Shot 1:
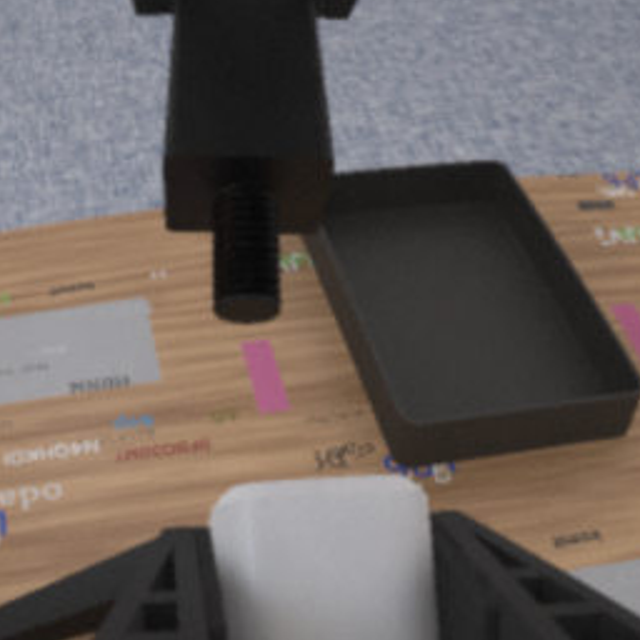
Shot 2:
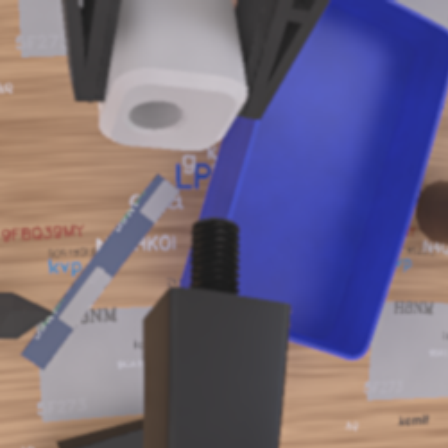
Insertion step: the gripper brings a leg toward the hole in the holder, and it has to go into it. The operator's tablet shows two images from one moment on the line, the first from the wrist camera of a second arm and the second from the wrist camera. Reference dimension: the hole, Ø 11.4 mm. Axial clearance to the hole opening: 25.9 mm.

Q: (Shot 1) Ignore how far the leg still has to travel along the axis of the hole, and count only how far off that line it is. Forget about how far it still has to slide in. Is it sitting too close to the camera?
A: Yes
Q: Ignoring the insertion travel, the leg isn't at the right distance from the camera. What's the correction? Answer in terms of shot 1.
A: Move it farther from the camera.
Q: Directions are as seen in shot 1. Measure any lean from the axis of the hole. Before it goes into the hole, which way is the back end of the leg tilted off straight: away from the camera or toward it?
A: The back end is tilted 4° away from the camera.
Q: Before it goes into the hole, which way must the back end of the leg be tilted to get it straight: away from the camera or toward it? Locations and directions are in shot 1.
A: The back end must be tilted 4° toward the camera.
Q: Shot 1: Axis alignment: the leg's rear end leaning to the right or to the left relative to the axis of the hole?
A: Right
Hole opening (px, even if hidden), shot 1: [336, 493]
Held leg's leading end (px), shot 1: [247, 312]
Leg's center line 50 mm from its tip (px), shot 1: [241, 25]
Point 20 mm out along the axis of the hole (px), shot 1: [323, 352]
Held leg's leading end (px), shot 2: [215, 226]
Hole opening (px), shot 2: [156, 118]
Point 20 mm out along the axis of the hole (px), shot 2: [162, 199]
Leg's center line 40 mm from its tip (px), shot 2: [209, 422]
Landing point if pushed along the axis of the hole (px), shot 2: [205, 120]
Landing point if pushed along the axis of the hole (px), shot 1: [262, 495]
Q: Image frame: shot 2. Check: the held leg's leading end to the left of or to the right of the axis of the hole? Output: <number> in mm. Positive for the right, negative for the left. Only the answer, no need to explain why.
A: 10.2
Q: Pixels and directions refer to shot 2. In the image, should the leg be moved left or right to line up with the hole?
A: Left
